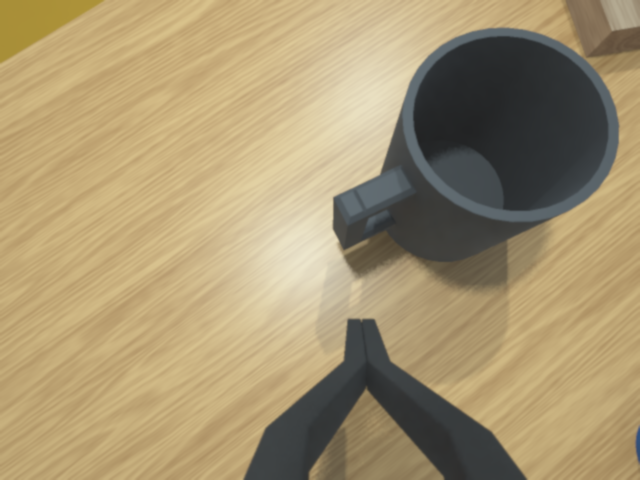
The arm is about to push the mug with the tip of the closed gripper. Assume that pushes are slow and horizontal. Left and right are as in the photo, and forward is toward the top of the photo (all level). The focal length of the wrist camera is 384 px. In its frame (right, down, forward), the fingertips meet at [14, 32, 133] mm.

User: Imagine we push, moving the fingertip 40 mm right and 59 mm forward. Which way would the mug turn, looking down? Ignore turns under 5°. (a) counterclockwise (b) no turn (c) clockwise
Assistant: b

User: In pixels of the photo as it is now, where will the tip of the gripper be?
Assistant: [463, 171]

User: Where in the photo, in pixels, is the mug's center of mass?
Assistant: [450, 178]

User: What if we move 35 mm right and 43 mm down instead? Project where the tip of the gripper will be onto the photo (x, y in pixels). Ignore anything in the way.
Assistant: [430, 329]

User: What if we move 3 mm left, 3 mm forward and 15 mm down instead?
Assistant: [349, 323]

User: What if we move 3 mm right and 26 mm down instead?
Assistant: [364, 330]
